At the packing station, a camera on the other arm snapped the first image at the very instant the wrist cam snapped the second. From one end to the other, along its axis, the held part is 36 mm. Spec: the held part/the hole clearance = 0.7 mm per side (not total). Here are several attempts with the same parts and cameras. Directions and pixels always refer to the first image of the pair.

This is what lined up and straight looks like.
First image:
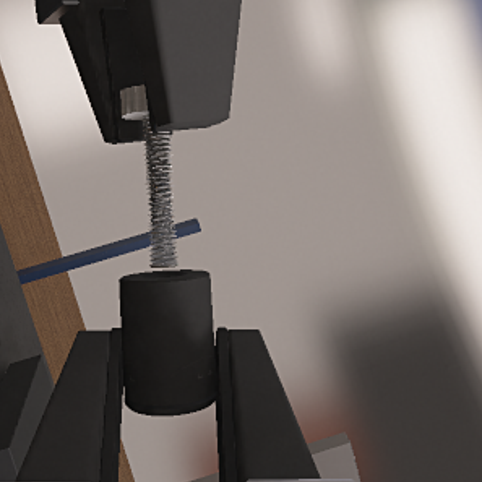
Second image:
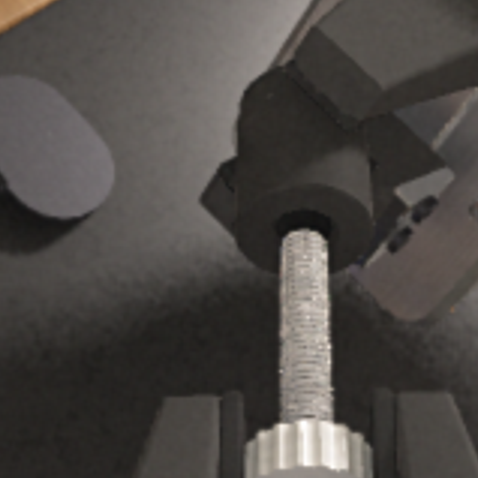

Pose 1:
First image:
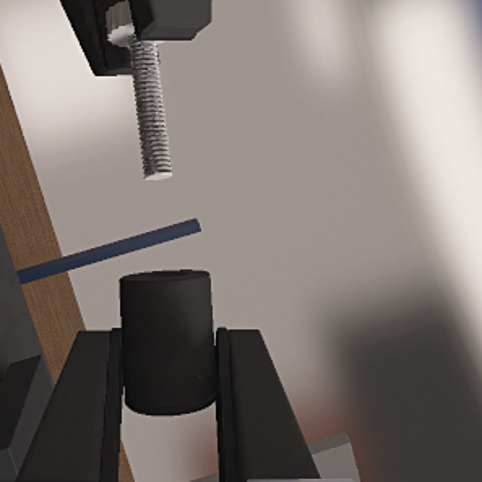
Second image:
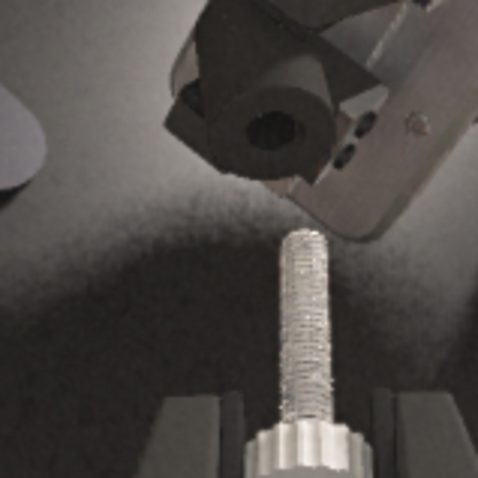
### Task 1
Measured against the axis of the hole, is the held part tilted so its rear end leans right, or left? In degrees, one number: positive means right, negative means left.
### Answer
-4
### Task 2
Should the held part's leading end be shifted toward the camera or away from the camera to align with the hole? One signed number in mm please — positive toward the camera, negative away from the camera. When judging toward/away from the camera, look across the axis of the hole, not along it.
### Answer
-2
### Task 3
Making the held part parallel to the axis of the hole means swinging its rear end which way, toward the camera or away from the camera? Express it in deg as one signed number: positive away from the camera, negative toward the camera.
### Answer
-7

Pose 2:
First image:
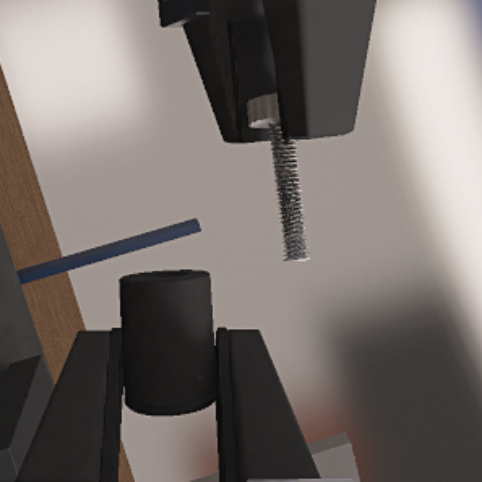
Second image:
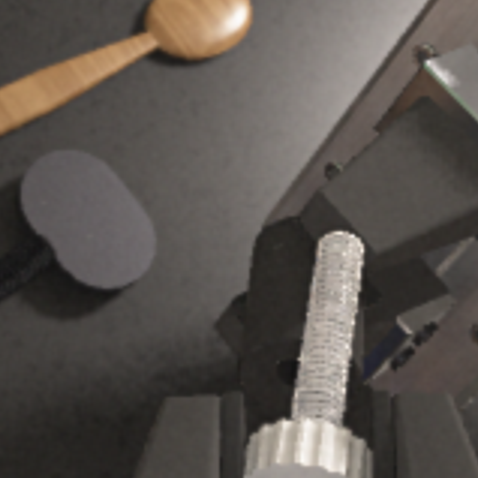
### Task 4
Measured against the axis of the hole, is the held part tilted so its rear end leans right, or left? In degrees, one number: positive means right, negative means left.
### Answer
-2
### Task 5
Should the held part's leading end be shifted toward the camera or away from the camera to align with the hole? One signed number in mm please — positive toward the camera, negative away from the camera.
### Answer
12
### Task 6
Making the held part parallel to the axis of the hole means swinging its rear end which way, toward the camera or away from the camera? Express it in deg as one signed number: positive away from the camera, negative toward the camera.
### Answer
-3

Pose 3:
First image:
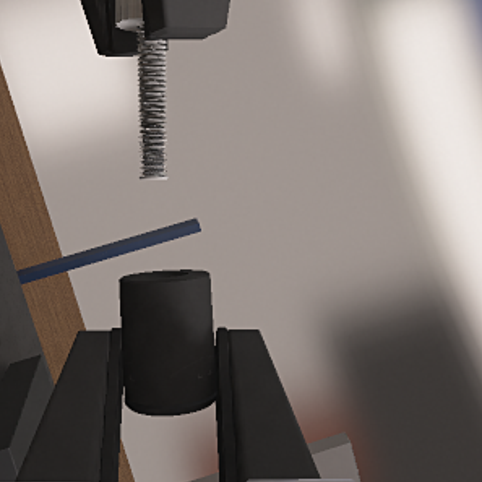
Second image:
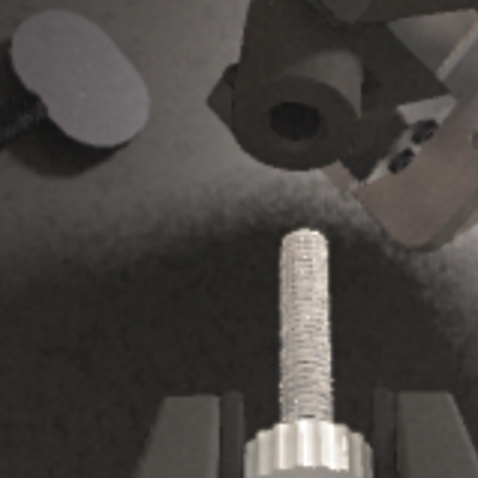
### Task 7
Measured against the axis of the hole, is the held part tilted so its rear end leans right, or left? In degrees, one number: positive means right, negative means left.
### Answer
2
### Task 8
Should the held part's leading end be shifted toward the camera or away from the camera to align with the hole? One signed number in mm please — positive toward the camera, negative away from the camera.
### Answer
-4
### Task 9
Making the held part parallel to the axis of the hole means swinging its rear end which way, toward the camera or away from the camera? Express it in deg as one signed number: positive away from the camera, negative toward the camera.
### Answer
4
